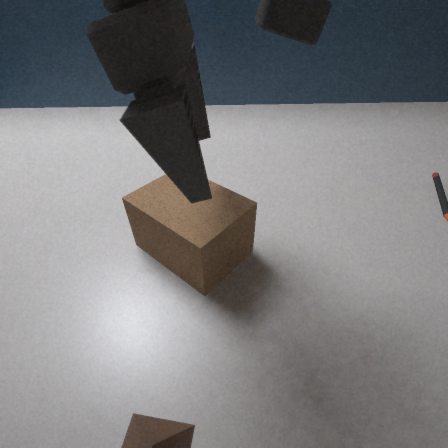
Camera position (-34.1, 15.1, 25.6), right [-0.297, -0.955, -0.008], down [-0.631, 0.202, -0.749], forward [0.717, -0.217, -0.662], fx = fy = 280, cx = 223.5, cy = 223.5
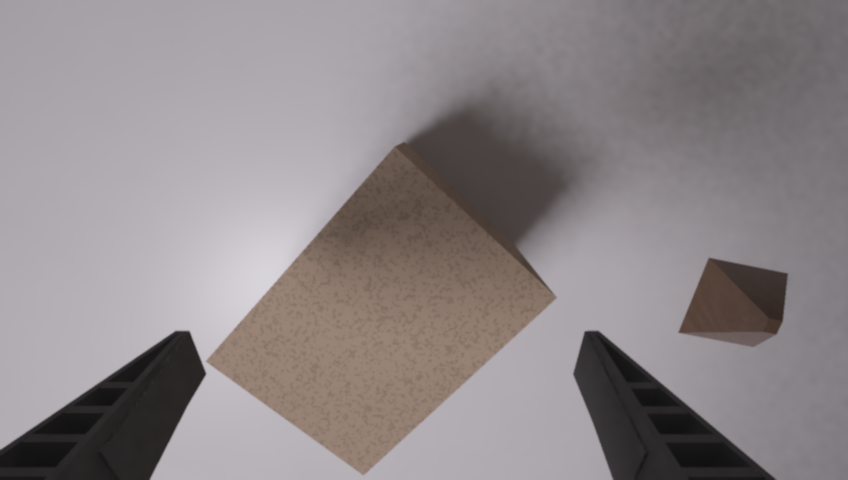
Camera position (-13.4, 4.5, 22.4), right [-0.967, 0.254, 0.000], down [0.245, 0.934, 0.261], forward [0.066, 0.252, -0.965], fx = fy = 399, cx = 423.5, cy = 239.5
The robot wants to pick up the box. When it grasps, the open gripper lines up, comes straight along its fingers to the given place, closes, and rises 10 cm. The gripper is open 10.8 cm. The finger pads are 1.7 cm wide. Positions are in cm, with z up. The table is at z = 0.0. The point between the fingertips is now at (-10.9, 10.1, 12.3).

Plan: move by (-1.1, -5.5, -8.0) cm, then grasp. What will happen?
It slips out as the fingers close.

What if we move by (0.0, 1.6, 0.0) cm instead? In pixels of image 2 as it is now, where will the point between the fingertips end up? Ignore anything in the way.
(403, 400)

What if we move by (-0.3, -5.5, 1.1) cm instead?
(330, 161)

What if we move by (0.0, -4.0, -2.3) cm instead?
(359, 203)

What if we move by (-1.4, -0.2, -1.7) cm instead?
(433, 309)

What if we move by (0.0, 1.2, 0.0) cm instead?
(400, 387)

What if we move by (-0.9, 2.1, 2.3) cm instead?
(441, 467)
